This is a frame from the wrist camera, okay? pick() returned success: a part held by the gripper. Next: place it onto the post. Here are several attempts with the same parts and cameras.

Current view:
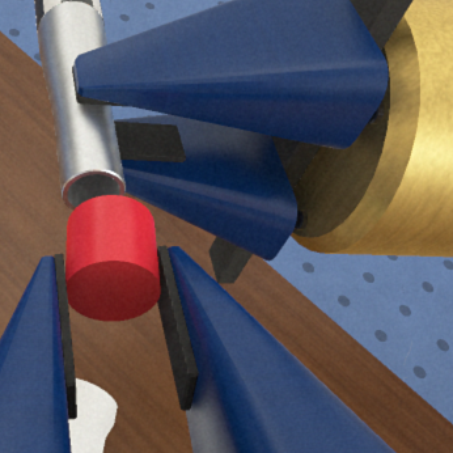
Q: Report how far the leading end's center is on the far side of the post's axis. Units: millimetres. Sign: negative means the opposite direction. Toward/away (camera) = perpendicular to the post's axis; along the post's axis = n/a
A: 3.8

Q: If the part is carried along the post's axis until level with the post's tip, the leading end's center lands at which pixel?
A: [106, 203]

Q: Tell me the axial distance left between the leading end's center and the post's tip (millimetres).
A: 6.4 mm

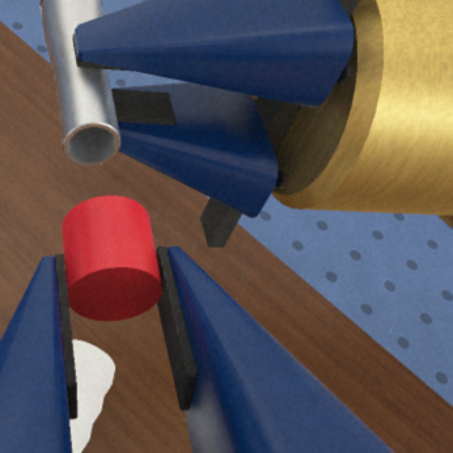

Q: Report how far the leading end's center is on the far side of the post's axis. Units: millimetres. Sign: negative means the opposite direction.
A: -1.5

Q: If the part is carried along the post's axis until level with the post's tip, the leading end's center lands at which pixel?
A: [92, 140]

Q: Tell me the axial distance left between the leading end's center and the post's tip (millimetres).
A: 25.1 mm

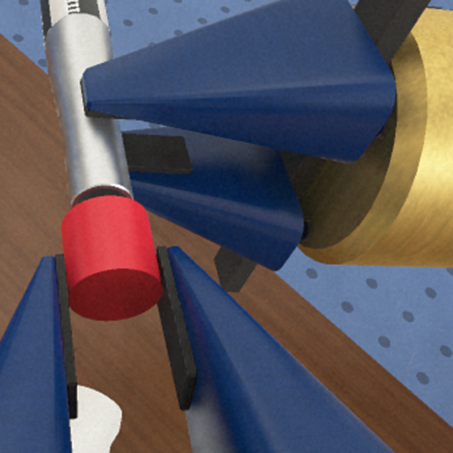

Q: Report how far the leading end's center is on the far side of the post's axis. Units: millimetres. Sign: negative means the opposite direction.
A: 0.1

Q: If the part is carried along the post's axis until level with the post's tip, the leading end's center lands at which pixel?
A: [102, 207]

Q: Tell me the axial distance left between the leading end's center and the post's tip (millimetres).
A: 4.6 mm

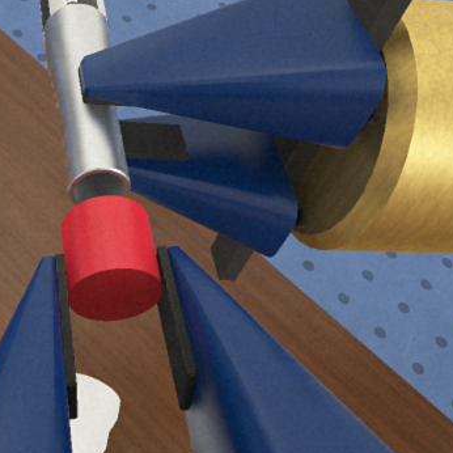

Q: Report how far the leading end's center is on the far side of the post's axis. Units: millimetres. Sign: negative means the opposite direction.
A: 0.0

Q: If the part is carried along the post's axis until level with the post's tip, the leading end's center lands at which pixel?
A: [99, 190]

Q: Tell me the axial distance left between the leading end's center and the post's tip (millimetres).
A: 9.2 mm

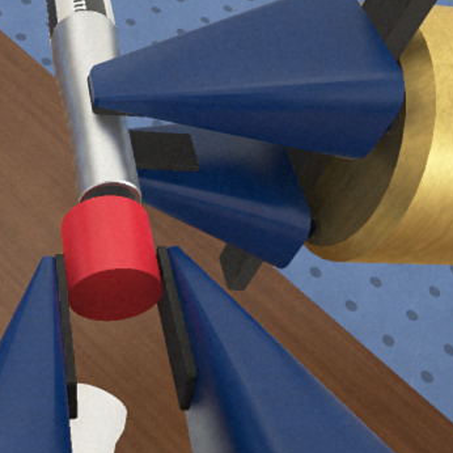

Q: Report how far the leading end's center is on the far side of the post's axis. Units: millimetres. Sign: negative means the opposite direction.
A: 0.4

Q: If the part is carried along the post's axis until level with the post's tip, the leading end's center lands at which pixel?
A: [101, 206]

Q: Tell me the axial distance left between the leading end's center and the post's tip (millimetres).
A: 4.9 mm

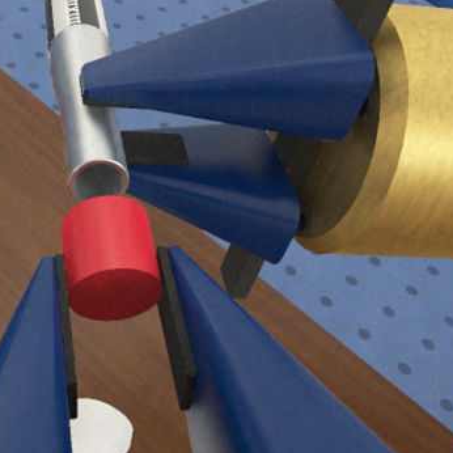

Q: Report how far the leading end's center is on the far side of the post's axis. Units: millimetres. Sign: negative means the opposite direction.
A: 0.2

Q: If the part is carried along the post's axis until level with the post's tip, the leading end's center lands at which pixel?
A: [98, 184]

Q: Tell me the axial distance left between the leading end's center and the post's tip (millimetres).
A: 12.5 mm

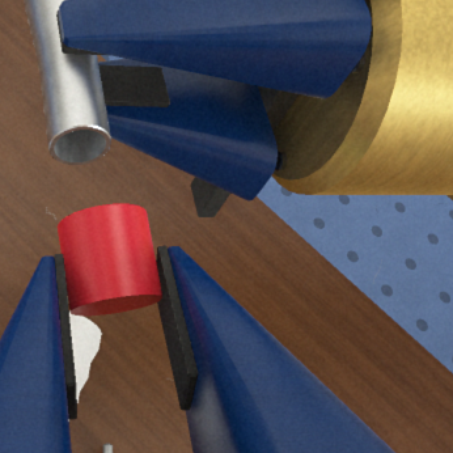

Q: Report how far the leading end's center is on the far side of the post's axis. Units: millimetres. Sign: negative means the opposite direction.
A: 0.4

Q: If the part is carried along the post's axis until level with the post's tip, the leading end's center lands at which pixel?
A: [90, 146]

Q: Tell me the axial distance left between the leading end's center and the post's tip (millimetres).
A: 18.0 mm

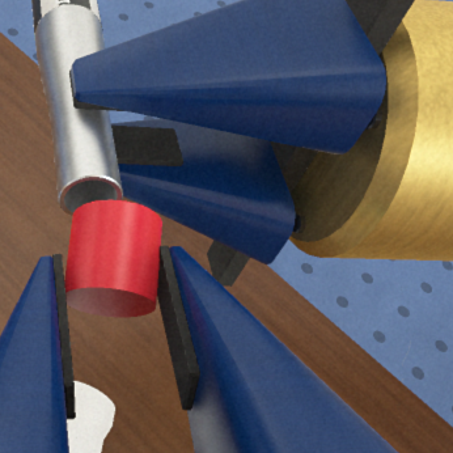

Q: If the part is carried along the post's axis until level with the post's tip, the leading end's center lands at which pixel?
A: [113, 195]

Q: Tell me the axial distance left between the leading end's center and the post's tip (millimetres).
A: 6.5 mm
